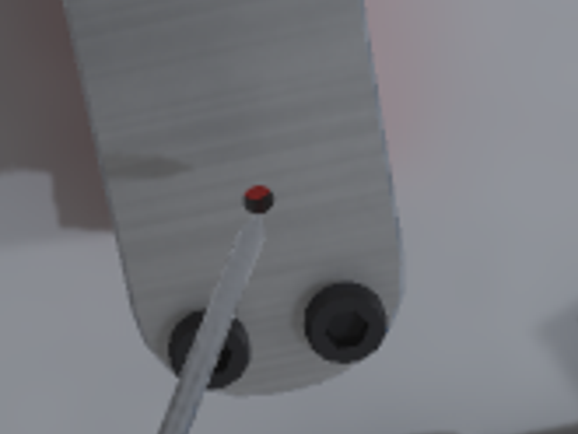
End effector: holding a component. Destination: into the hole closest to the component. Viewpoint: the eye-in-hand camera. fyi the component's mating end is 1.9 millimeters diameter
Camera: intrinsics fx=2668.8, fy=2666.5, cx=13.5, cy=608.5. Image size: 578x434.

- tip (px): (259, 215)
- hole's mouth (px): (258, 200)
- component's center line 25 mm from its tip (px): (186, 400)
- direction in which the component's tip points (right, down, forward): [0.26, -0.59, 0.77]
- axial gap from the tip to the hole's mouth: 6.6 mm
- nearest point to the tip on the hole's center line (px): (265, 238)
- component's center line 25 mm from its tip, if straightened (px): (289, 380)
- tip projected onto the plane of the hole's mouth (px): (252, 177)
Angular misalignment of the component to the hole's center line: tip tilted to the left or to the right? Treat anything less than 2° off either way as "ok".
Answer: right
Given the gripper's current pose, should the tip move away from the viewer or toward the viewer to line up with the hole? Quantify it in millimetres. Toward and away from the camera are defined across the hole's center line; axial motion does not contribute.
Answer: away, 1.9 mm
